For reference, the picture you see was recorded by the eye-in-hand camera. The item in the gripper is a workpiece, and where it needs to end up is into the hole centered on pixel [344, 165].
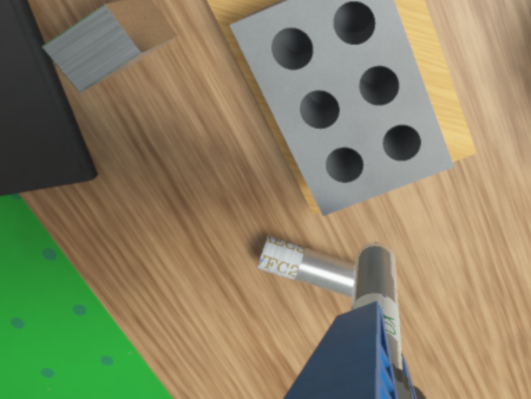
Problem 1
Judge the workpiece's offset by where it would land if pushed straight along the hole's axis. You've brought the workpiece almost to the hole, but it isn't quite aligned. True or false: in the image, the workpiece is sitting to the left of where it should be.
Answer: False
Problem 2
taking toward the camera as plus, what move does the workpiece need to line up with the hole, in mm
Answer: +28.1 mm
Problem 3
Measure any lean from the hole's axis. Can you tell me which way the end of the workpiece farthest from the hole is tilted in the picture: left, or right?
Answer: Left
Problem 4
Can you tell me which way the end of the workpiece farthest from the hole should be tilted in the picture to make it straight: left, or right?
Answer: Right
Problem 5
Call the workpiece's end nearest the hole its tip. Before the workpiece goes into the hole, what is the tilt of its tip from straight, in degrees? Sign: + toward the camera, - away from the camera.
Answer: -5°
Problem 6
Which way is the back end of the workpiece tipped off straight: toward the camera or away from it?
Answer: The back end is tipped toward the camera.
